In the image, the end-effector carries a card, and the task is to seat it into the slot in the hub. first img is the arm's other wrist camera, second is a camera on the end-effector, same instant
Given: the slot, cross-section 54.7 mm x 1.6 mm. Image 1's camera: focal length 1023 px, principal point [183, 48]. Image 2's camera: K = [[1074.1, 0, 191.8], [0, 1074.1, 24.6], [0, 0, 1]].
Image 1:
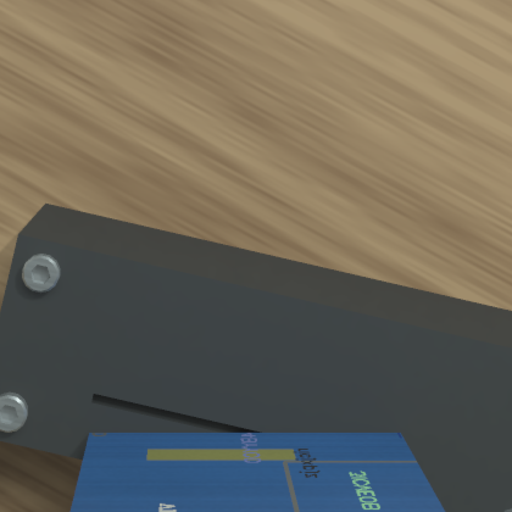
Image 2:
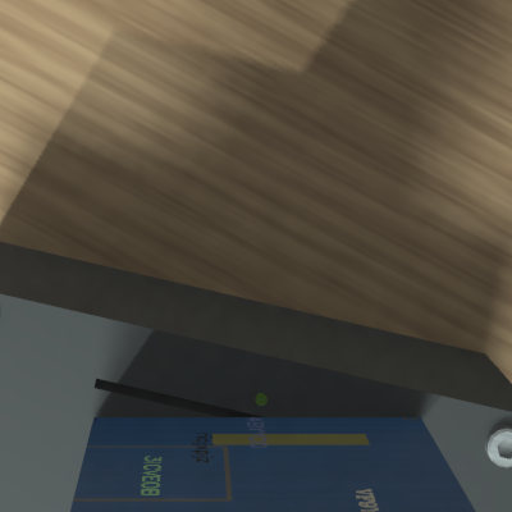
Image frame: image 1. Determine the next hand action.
Turn the card 13° clockwise, as seen from its rear end. Then slide it straight in.
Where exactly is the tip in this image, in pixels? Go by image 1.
[245, 435]
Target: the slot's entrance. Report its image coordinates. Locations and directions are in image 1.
[245, 433]
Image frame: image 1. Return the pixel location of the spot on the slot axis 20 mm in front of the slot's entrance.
[253, 482]
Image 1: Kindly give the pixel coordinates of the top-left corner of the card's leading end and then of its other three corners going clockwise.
[97, 432], [392, 432], [392, 437], [97, 437]
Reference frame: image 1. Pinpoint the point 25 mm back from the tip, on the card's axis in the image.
[255, 498]
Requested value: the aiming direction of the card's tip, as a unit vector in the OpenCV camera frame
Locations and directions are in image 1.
[0.00, 0.00, 1.00]
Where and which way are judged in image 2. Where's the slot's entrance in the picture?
[256, 420]
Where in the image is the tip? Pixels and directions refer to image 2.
[257, 419]
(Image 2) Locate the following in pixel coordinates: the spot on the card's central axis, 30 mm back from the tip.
[270, 499]
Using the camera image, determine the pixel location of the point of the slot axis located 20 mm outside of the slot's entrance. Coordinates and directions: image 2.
[264, 470]
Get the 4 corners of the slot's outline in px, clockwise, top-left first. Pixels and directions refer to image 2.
[100, 379], [414, 451], [412, 461], [98, 389]
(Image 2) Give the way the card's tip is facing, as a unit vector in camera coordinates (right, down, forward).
[0.00, 0.00, 1.00]
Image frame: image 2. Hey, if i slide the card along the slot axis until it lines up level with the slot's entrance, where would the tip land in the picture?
[257, 419]
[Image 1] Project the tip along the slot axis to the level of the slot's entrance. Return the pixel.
[244, 434]
